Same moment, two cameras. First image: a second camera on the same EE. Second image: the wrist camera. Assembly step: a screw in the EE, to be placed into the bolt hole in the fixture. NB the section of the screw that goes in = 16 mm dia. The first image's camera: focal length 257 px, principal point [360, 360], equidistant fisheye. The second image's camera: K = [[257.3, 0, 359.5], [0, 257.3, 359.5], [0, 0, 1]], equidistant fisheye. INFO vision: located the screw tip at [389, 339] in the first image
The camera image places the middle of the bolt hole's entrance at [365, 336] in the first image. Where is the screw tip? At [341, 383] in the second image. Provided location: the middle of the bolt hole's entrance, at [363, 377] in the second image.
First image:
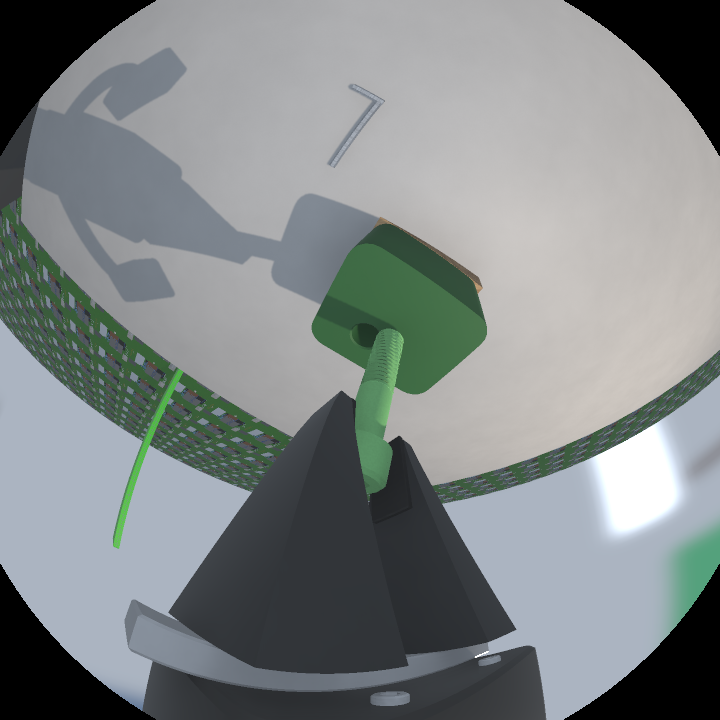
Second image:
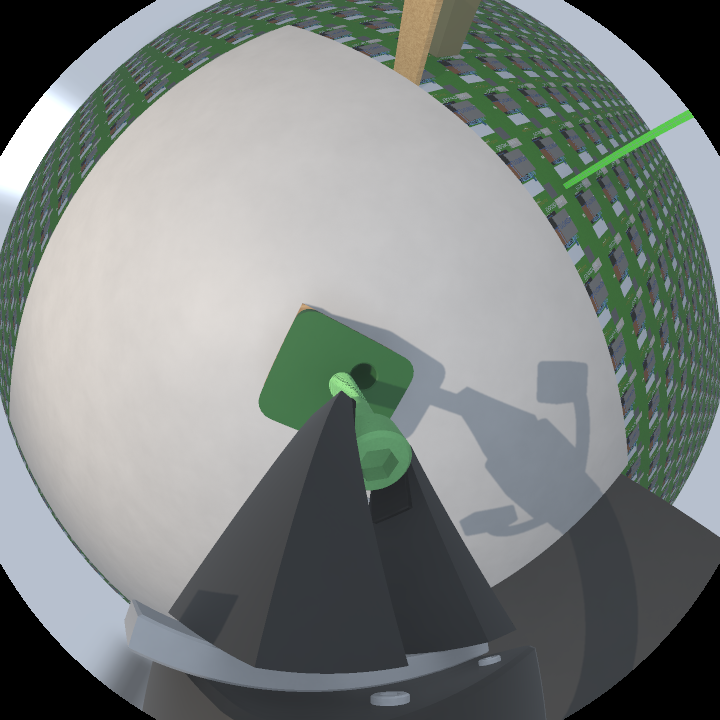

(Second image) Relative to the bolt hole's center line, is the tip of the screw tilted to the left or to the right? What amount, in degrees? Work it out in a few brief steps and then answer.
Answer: Tip at [341, 383]
50 mm back along its center line: [357, 419]
If it were straight, that would be at [358, 418]
The difference has a component of 1.8 px to the left
At about 2.23 px/mm, that's 1.8 / 2.23 = 0.8 mm
Its back end leans asin(0.8 / 50) = 1° that way, so its tip points to the right
So: 1° right
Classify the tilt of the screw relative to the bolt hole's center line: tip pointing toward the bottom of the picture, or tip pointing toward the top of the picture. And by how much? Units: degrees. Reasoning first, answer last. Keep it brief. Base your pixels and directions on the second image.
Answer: Tip at [341, 383]
50 mm back along its center line: [357, 419]
If it were straight, that would be at [358, 418]
The difference has a component of 0.6 px toward the bottom of the picture
At about 2.01 px/mm, that's 0.6 / 2.01 = 0.3 mm
Its back end leans asin(0.3 / 50) = 0° that way
So: 0°
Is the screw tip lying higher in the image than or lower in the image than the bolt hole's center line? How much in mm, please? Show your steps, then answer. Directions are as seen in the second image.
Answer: Tip at [341, 383], bolt hole at [363, 377]
Gap along the axis ≈ 2.6 mm
Pushed straight in, it lands at [340, 382]
Its miss has a component of 3.9 px toward the bottom of the picture
Scale that way ≈ 1.5 px/mm
Offset = 3.9 / 1.5 = 2.6 mm
So: 2.6 mm lower
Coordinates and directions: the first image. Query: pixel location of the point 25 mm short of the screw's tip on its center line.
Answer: [382, 368]
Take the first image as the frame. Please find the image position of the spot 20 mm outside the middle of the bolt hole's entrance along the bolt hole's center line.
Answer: [356, 358]
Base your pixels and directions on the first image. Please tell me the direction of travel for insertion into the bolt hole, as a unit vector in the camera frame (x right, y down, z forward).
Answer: [0.26, -0.64, 0.73]
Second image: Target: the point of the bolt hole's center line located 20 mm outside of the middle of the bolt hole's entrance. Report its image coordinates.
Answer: [372, 387]
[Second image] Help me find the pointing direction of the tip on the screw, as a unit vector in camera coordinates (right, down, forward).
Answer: [-0.20, -0.23, 0.95]
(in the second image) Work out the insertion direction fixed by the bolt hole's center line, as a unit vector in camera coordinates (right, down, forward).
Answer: [-0.22, -0.22, 0.95]
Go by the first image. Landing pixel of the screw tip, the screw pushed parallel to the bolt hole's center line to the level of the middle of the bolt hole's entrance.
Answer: [390, 336]
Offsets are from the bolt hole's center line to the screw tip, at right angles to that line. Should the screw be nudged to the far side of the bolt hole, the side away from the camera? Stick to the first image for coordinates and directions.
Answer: Yes
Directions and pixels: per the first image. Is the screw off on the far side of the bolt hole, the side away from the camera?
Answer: No
